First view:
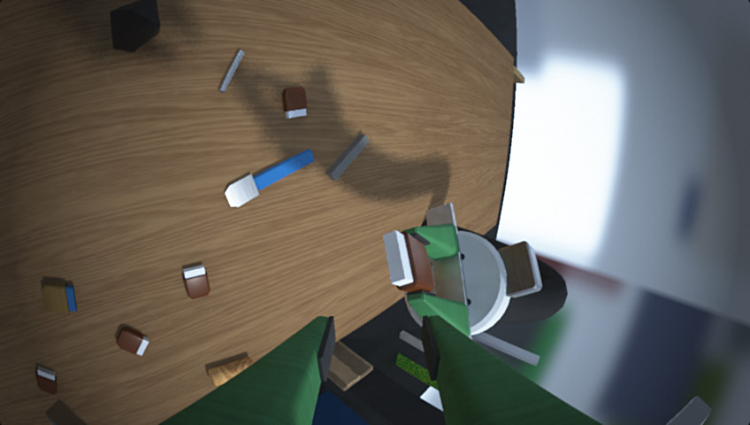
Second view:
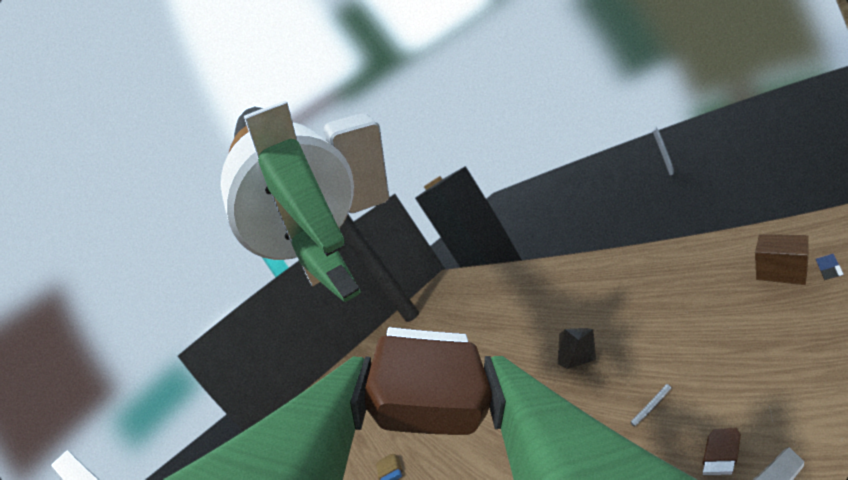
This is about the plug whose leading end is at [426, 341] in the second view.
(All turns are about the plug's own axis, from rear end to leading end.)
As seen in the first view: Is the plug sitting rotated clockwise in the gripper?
no

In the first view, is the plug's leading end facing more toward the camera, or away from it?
toward

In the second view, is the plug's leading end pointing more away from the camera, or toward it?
away

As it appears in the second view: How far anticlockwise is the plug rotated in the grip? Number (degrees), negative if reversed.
-7

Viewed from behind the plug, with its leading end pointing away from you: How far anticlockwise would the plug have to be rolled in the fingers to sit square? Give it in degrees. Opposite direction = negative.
7
